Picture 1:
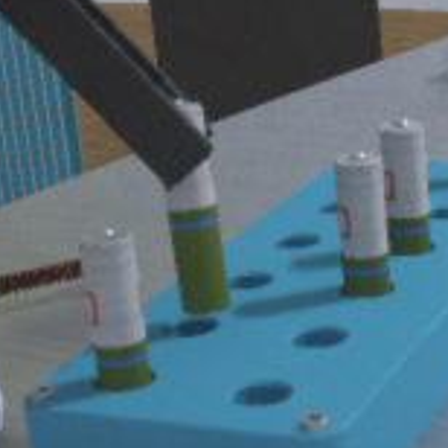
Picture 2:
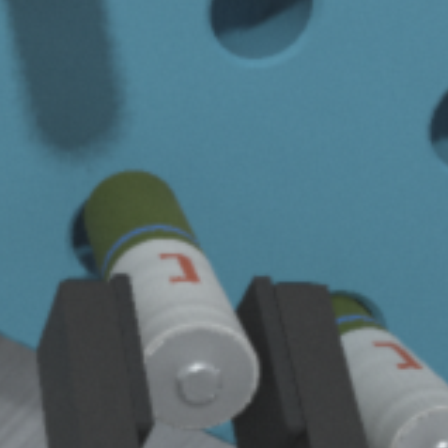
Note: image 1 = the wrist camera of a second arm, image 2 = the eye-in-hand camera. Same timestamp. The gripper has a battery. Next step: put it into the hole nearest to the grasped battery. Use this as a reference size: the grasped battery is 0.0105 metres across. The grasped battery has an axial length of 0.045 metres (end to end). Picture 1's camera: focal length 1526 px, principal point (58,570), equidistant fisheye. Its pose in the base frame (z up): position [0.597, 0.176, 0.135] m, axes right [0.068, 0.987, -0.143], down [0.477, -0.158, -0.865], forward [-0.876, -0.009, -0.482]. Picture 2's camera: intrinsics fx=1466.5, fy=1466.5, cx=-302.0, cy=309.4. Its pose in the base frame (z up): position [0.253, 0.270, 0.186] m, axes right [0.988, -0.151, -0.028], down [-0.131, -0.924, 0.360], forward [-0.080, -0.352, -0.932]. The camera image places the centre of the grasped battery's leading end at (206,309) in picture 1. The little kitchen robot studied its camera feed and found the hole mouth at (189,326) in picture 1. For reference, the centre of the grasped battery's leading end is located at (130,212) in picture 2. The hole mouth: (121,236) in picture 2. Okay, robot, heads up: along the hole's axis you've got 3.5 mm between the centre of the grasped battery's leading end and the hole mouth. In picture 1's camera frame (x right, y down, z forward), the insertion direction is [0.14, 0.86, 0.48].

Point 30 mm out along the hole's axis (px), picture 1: (173,192)
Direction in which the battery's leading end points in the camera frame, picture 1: [0.17, 0.91, 0.38]
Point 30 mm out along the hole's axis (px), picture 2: (194,331)
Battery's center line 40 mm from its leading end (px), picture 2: (189,359)
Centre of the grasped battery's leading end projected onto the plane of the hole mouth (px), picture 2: (122,203)
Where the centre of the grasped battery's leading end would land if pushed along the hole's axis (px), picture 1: (208,324)
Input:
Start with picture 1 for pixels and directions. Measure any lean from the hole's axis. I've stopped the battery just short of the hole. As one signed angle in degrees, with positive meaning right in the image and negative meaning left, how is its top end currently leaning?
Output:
-2°
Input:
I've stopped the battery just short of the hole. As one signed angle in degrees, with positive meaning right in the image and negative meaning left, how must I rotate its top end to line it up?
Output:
2°
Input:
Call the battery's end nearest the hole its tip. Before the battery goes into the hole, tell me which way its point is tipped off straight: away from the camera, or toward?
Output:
Toward
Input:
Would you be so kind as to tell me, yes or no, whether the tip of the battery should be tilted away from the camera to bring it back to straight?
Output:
Yes
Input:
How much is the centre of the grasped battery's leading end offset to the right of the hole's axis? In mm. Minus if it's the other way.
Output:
4.1
